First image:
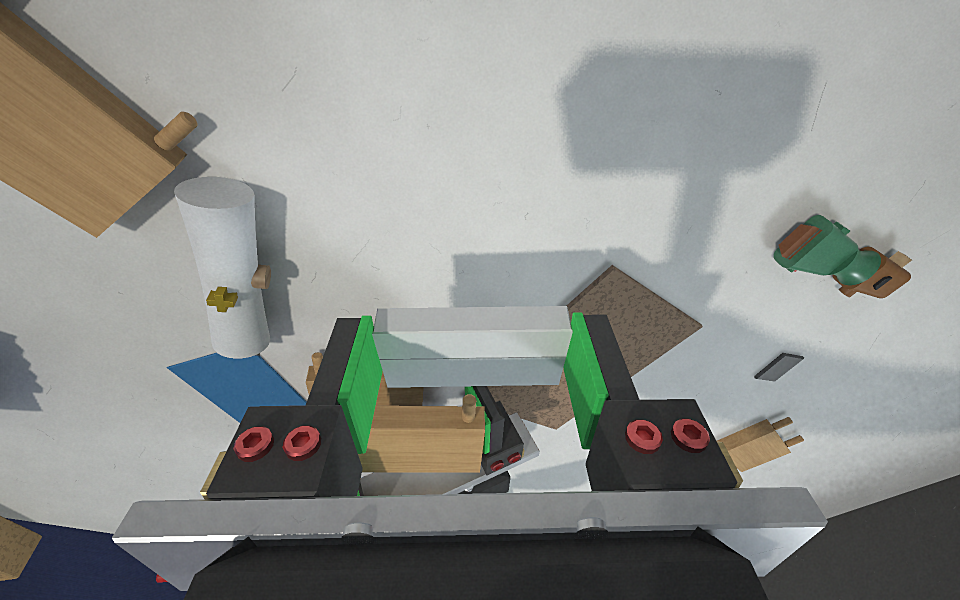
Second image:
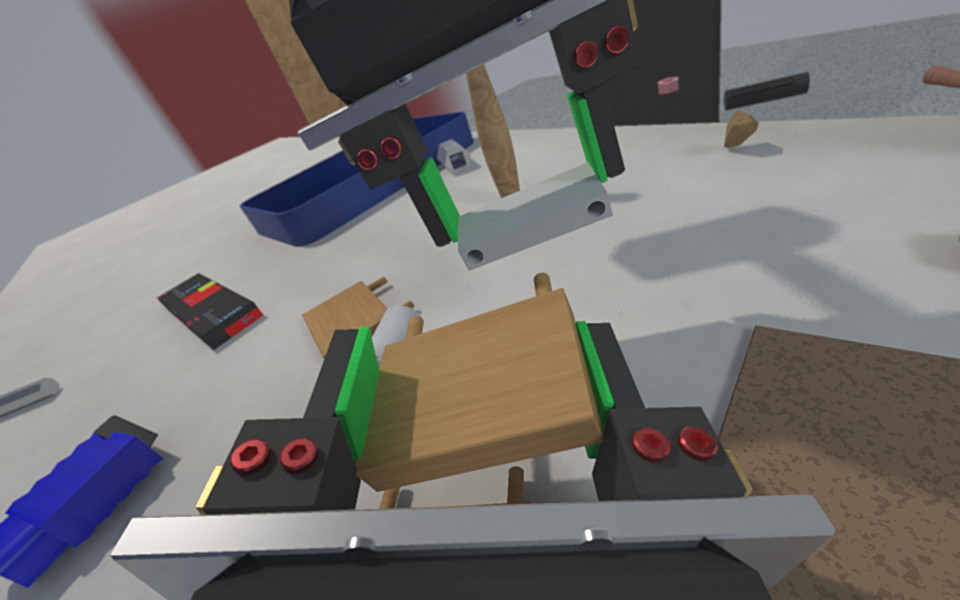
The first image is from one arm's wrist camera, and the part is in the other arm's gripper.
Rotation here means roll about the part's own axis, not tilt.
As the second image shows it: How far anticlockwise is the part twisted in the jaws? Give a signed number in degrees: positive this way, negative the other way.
23
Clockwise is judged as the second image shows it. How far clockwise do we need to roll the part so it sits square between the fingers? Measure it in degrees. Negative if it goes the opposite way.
23
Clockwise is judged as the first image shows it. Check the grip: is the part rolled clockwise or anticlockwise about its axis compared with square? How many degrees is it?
23° clockwise
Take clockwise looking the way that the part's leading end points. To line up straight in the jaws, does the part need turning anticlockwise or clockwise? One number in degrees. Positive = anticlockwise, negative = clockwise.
-23
